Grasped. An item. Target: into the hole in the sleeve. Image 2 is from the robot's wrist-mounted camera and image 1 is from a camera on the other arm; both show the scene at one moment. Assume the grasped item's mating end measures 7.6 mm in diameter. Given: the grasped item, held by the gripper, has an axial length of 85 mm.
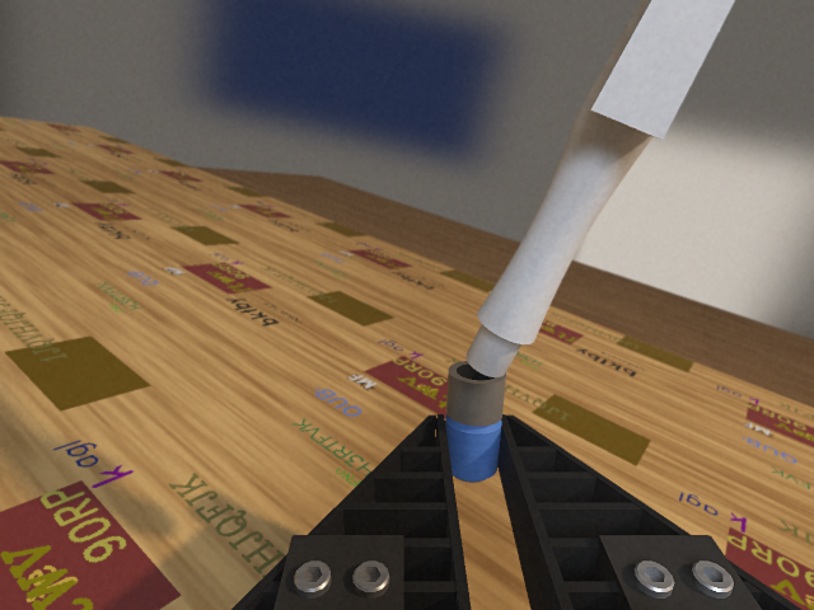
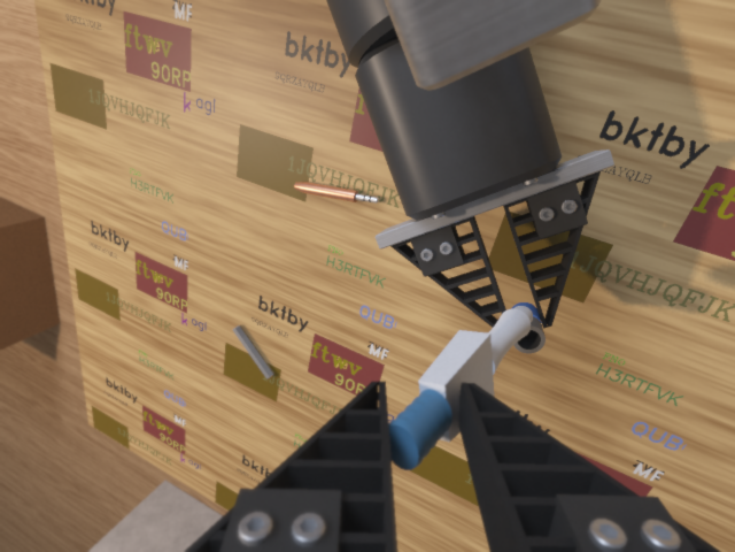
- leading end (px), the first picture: (485,364)
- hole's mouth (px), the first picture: (477,371)
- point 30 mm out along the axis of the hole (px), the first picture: (488,225)
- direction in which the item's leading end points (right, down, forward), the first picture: [-0.35, 0.82, 0.45]
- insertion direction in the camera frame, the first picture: [-0.02, 0.95, 0.31]
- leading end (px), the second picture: (522,315)
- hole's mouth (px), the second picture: (528,339)
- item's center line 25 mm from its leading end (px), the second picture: (498,341)
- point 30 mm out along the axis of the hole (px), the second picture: (537,384)
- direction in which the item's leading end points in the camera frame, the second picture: [0.57, -0.29, 0.77]
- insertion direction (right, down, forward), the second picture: [0.23, -0.38, 0.90]
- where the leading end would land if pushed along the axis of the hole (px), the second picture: (520,306)
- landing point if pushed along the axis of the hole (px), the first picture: (481,403)

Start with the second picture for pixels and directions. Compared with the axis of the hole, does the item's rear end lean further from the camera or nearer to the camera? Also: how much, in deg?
9° nearer

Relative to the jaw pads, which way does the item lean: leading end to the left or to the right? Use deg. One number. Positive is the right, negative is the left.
35

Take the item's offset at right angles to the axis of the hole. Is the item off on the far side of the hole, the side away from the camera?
No

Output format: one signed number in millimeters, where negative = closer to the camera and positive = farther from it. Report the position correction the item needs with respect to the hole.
14.2
